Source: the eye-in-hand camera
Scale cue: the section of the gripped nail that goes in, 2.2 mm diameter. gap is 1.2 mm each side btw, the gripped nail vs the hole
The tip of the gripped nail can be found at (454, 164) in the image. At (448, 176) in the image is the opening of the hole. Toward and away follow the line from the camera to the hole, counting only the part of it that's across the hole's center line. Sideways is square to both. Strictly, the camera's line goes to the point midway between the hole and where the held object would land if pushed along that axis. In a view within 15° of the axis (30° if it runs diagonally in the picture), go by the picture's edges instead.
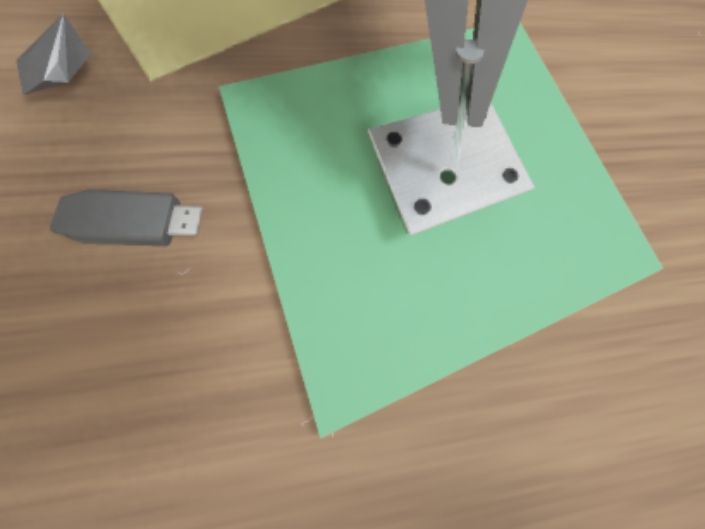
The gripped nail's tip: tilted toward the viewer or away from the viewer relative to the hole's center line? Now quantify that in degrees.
Toward, 1 deg
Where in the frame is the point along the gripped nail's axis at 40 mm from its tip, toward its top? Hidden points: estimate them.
(469, 56)
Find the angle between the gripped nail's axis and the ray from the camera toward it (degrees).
29 deg
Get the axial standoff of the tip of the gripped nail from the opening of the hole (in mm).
6.8 mm
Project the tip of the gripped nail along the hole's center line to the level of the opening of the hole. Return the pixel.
(449, 174)
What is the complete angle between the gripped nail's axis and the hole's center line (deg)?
9 deg
